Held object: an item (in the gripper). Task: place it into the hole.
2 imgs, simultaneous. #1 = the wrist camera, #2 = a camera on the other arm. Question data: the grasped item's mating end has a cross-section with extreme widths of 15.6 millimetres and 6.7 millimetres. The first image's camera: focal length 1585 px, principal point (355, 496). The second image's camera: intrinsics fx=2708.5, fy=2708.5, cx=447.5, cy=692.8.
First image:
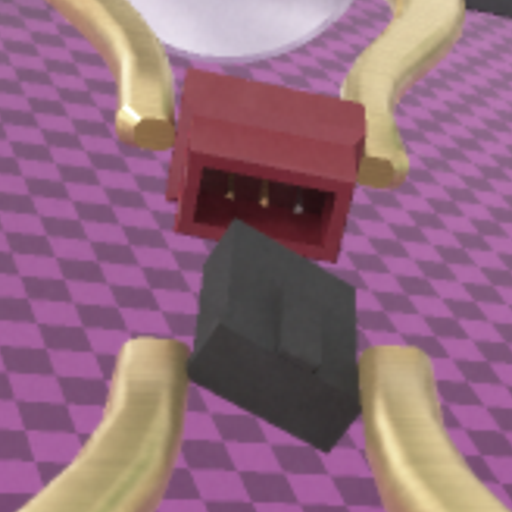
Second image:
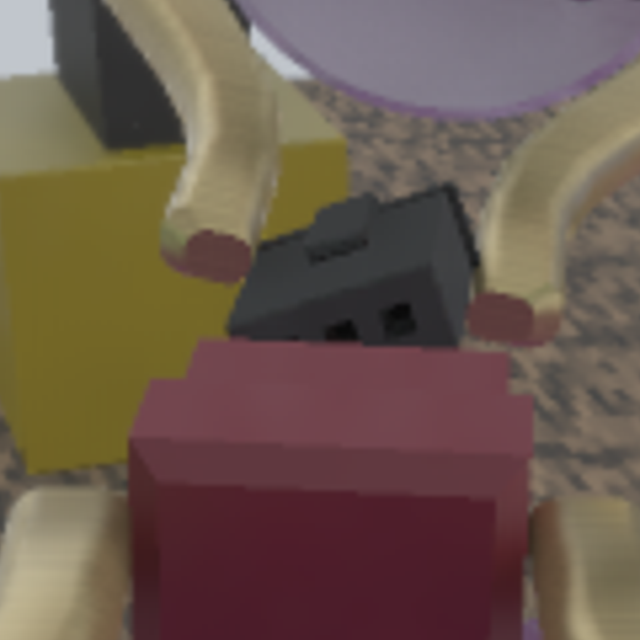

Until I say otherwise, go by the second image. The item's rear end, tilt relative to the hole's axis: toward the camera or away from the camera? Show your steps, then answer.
Leading end at (342, 338)
20 mm back along its center line: (363, 265)
If it were straight, that would be at (360, 253)
The difference has a component of 11.4 px away from the camera
At about 12.35 px/mm, that's 11.4 / 12.35 = 0.9 mm
Its rear end leans asin(0.9 / 20) = 3° that way, so its leading end points toward the camera
Final answer: away

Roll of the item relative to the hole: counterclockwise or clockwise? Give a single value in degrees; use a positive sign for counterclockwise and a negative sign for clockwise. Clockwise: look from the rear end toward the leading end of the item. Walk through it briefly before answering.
Across its leading end, its midline runs from (240, 370) to (446, 306)
Matched to the hole, that would run from (233, 333) to (451, 344)
So it's rolled about 21° clockwise
Final answer: -21

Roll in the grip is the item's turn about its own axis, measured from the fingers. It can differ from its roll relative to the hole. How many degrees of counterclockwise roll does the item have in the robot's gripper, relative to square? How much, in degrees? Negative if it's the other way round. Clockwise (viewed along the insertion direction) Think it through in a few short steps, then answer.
Across its leading end, its midline runs from (240, 370) to (446, 306)
Square in the fingers, that would run from (235, 315) to (449, 361)
So it's rolled about 31° clockwise
Final answer: -31

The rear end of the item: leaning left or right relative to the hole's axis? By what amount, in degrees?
right, 1 degree

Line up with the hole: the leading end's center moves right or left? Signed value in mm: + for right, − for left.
+1.9

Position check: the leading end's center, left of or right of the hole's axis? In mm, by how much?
left, 1.9 mm
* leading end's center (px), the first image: (280, 274)
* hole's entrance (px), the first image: (264, 207)
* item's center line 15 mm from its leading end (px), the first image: (277, 346)
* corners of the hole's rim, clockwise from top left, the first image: (202, 166), (336, 193), (324, 247), (192, 222)
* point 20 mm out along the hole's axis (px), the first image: (263, 284)
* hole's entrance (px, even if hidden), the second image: (353, 424)
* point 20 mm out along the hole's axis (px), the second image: (371, 324)
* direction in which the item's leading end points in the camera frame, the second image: [-0.05, 0.40, -0.91]
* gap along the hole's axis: 16.8 mm
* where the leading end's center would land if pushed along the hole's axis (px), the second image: (324, 423)
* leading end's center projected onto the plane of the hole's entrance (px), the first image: (279, 210)
